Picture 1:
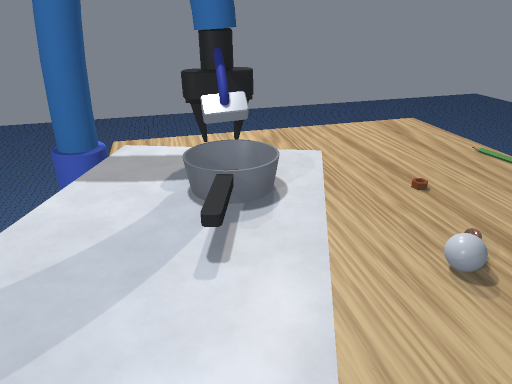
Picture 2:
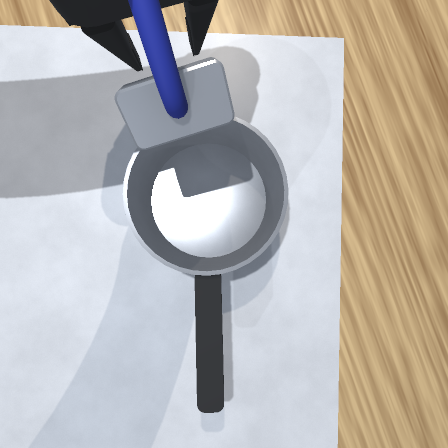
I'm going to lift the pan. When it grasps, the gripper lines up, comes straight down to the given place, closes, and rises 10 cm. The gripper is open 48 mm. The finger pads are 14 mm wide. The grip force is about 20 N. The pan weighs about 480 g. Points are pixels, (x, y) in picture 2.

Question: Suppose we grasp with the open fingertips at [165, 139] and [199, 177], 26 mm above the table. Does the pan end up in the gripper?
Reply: No.
